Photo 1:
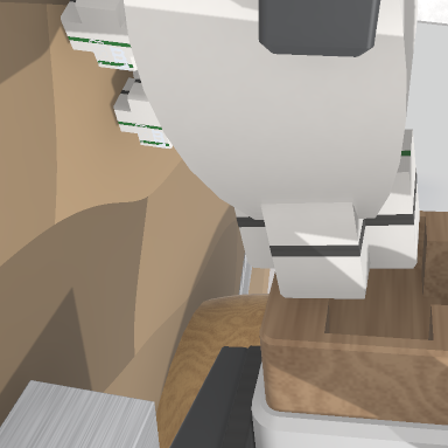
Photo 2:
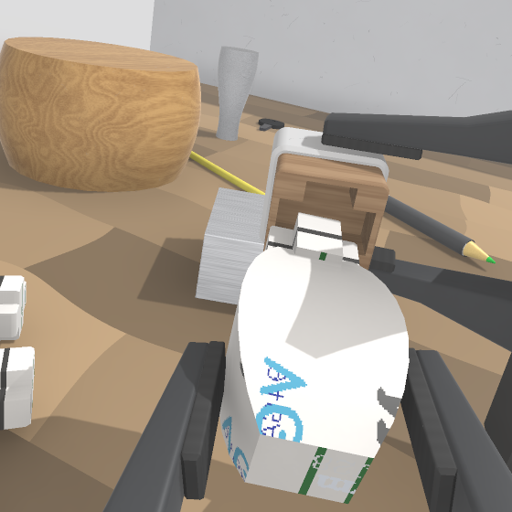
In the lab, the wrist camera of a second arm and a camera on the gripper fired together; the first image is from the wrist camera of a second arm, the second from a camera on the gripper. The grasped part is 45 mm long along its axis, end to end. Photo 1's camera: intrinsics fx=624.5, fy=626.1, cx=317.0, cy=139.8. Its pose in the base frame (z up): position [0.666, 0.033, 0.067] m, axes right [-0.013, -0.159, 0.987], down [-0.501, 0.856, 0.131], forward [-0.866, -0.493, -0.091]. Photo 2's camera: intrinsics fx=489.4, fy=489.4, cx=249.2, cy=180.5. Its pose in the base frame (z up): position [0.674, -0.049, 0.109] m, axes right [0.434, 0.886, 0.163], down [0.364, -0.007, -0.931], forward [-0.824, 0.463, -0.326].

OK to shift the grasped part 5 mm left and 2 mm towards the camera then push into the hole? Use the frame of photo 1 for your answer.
Not yet. That move goes the wrong way. Tilt the grasped part's back end 7° right, pivoting on its tip. Roll it 4° counterclockwise, as seen from its back end. Shift the grasped part 5 mm right and 2 mm towards the camera. Then guide it straight in.
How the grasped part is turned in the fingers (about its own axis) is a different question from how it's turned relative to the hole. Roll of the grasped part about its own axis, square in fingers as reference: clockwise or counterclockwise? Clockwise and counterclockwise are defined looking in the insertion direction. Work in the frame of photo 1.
Clockwise
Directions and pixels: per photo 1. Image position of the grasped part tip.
(336, 244)
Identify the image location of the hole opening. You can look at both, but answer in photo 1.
(380, 267)
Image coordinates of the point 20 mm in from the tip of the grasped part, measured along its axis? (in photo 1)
(309, 75)
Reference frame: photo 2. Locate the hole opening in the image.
(323, 227)
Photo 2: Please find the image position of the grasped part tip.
(308, 249)
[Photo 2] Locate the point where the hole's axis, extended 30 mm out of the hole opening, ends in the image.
(330, 326)
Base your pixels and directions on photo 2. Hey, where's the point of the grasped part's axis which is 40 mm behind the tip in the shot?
(306, 431)
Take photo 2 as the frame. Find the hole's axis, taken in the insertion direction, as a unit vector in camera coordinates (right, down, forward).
[0.10, -0.40, 0.91]
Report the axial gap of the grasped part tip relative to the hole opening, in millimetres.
1 mm
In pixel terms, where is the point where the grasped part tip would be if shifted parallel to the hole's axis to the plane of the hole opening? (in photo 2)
(308, 246)
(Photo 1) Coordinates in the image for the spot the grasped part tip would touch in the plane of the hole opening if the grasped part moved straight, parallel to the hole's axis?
(336, 252)
